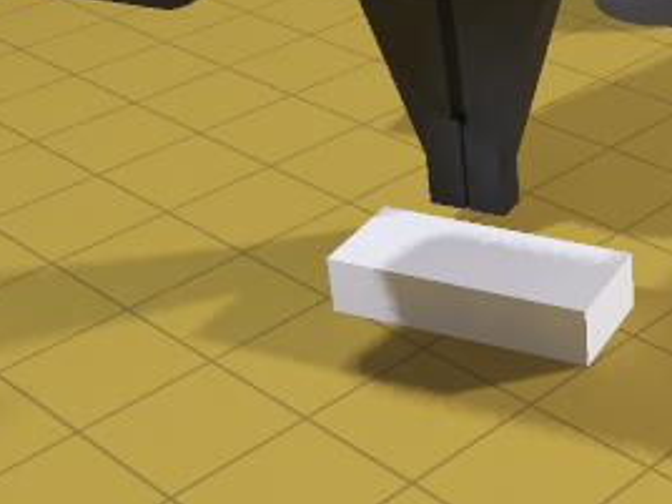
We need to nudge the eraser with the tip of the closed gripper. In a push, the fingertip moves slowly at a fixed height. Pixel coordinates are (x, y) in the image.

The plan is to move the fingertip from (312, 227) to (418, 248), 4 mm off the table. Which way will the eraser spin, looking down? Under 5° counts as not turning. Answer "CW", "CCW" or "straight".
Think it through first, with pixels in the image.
In the image, it goes mostly right.
The center of mass is at (481, 282). Projected to the push's height, it's at (482, 291).
The push's line passes above the center of mass.
Pushing right, above the center of mass, turns it clockwise.
Answer: CW
